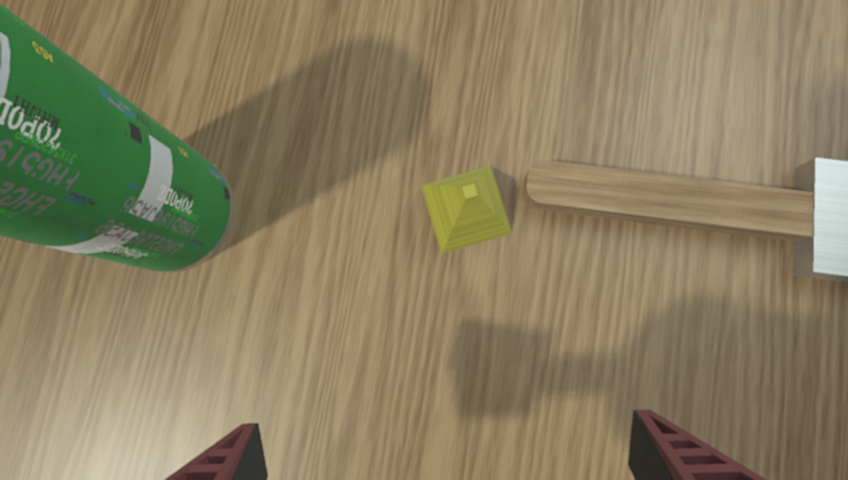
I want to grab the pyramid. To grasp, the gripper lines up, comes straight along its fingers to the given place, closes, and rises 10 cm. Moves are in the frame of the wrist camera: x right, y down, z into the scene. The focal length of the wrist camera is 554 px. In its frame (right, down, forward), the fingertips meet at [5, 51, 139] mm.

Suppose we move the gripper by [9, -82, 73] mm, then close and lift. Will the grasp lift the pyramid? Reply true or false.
false

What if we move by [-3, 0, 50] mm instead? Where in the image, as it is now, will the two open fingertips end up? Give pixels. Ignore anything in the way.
[296, 394] and [565, 384]

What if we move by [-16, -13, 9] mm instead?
[215, 387] and [557, 374]

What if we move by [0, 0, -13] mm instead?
[246, 472] and [652, 459]

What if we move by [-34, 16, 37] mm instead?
[190, 455] and [479, 445]
